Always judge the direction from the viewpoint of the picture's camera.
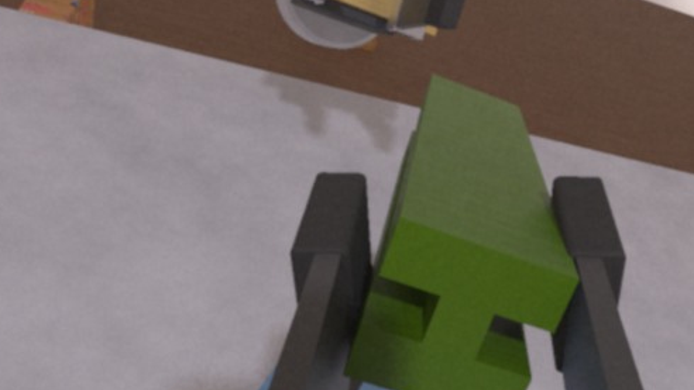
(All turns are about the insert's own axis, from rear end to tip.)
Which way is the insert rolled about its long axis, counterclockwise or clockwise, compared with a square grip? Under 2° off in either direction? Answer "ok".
Clockwise
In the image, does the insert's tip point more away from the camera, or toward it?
Away
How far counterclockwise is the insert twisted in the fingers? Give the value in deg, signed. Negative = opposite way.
-19.6
